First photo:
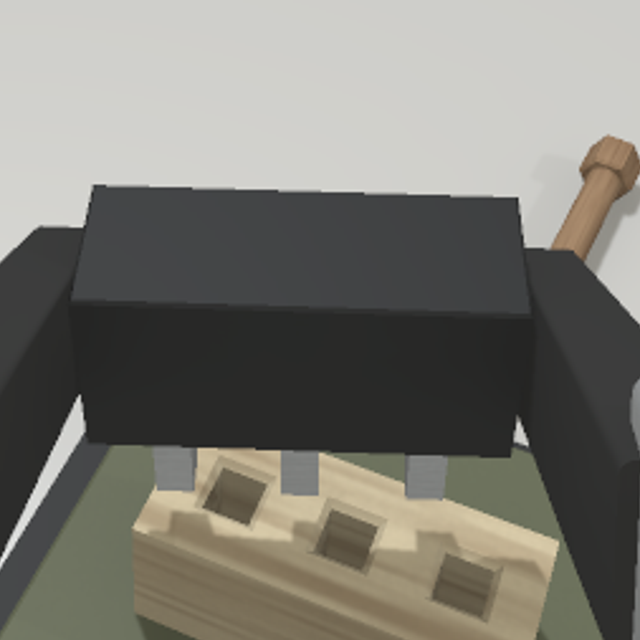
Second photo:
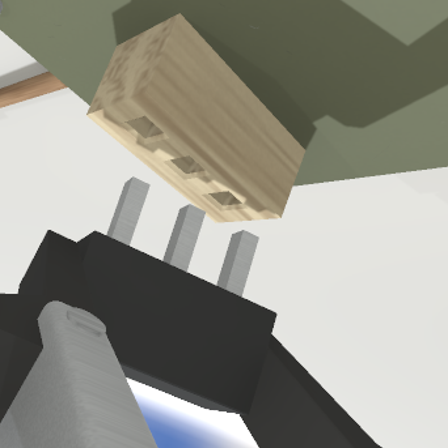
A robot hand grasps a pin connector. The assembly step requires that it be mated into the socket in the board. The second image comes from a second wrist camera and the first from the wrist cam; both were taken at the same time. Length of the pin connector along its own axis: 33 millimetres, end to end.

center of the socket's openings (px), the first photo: (346, 535)
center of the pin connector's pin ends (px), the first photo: (300, 478)
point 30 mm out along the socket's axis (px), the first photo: (371, 333)
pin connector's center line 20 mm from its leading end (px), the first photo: (301, 348)
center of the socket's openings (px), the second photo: (186, 168)
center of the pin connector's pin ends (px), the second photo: (192, 210)
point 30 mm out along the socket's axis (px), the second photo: (128, 314)
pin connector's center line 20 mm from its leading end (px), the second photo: (161, 307)
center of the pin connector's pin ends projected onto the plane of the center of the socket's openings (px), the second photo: (203, 183)
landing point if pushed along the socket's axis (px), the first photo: (297, 513)

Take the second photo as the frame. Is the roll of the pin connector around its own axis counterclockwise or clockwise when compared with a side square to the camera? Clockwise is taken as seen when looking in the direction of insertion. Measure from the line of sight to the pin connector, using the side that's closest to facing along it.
clockwise

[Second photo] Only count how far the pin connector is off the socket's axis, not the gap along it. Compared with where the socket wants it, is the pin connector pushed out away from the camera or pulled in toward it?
Pushed out

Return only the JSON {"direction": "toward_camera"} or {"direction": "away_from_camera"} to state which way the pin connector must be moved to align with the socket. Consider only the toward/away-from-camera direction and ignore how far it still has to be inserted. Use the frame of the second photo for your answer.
{"direction": "toward_camera"}

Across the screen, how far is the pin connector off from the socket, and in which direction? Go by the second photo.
3.9 mm to the right

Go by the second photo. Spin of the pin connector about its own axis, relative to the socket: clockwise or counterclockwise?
counterclockwise

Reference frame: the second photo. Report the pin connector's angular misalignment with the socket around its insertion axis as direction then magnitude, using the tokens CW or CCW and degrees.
CCW 19.4

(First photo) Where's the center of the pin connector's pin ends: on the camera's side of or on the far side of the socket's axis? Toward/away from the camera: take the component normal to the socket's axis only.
far side
